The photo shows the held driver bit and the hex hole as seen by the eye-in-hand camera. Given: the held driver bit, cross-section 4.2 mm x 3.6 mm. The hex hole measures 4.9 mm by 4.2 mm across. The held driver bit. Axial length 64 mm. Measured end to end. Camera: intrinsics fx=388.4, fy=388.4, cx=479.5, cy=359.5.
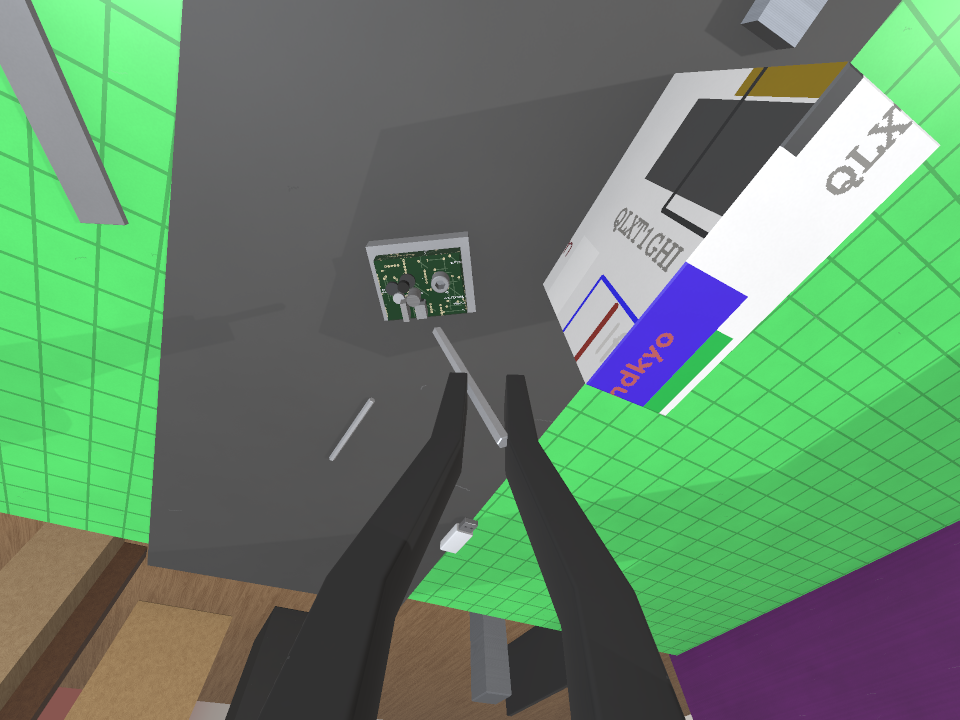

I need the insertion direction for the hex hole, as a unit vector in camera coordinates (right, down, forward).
[-0.04, -0.57, 0.82]
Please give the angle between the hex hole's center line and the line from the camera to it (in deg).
24.2°
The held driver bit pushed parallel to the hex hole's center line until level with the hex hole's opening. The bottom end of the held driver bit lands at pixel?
(441, 291)
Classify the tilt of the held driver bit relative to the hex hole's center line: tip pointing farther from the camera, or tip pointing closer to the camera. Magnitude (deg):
farther, 5.0°
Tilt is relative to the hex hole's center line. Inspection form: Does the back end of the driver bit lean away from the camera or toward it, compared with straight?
The back end leans 5.0° toward the camera.
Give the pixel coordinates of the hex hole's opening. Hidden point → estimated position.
(440, 284)
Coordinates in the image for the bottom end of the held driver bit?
(437, 331)
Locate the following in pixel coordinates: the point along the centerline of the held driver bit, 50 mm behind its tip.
(484, 409)
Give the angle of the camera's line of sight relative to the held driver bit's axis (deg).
31.1°
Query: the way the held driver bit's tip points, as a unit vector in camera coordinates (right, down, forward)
[-0.36, -0.50, 0.79]
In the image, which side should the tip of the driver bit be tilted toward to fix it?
Right
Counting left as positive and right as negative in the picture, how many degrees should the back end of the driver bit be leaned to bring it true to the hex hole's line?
17.8°
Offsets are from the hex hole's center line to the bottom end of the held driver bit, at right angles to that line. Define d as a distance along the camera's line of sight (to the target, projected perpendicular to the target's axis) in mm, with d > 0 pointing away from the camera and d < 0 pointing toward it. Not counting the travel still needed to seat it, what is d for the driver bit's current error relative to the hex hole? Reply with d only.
3
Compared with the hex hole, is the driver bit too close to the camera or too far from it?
Too far
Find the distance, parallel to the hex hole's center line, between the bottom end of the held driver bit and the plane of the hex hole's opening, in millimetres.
36 mm
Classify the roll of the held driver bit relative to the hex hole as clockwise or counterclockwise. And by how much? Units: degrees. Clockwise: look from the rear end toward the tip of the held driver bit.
Unclear from this view: probably between 11.0° clockwise and 17.0° counterclockwise. A closer look or another angle would help.
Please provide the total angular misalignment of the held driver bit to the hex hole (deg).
18.5°
